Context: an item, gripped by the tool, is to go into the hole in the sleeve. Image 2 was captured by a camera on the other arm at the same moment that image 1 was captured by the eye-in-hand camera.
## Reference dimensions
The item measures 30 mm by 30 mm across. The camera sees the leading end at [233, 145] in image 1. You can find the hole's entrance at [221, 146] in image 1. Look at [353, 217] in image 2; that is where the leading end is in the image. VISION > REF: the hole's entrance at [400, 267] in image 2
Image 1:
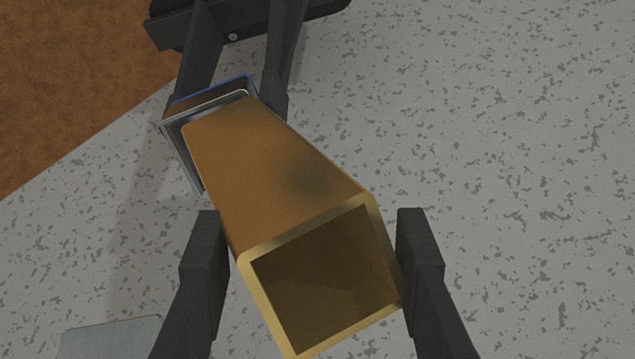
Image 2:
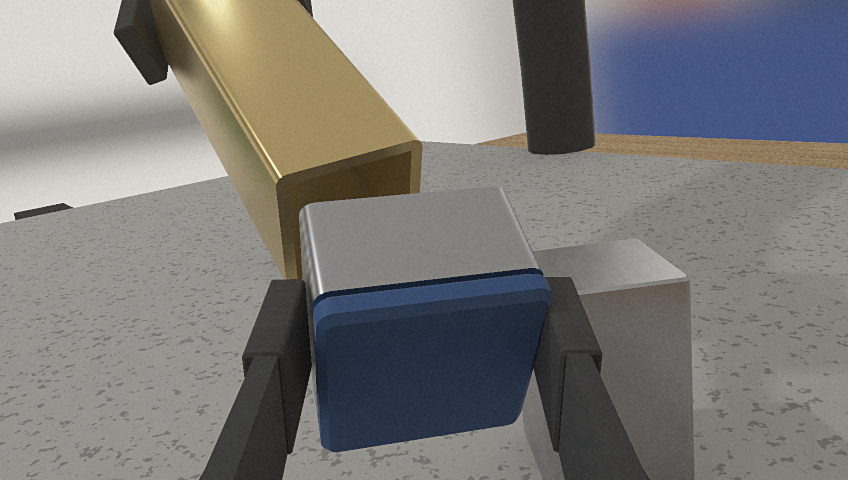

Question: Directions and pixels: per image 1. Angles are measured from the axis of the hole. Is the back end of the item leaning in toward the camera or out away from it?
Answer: toward
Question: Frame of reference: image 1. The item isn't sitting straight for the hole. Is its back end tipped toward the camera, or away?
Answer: Toward
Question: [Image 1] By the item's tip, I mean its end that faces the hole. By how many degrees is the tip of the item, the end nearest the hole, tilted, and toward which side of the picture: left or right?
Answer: 13° to the left
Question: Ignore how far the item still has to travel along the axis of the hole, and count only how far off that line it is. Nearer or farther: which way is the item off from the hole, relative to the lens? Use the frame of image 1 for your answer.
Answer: Nearer
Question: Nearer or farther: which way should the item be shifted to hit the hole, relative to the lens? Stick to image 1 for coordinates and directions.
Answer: Farther
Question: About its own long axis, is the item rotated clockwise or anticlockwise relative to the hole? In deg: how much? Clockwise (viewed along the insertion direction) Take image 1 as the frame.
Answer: 1 deg clockwise
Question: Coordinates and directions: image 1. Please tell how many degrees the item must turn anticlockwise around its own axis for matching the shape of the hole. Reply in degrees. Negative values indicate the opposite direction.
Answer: +1
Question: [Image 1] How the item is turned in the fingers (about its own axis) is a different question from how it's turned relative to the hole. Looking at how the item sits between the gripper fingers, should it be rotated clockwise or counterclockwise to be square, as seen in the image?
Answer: Clockwise
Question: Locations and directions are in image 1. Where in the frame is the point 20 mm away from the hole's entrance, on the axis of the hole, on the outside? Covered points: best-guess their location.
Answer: [216, 166]
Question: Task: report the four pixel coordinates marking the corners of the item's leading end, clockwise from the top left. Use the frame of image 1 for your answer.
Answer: [178, 127], [253, 92], [283, 162], [213, 196]
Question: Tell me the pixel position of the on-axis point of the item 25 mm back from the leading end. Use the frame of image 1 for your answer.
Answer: [247, 165]
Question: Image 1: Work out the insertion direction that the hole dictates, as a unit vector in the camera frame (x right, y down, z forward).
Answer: [-0.07, -0.40, 0.91]
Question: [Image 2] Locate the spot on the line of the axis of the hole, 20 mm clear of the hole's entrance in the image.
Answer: [381, 200]
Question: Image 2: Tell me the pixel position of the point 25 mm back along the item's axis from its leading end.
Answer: [306, 149]
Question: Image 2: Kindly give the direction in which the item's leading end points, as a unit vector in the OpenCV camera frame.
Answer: [0.47, 0.61, -0.64]
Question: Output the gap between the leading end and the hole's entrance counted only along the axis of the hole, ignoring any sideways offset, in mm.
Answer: 12.7
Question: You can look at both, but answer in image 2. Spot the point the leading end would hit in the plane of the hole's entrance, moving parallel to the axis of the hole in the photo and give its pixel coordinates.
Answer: [363, 261]
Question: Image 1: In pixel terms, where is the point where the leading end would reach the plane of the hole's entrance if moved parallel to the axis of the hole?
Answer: [235, 134]
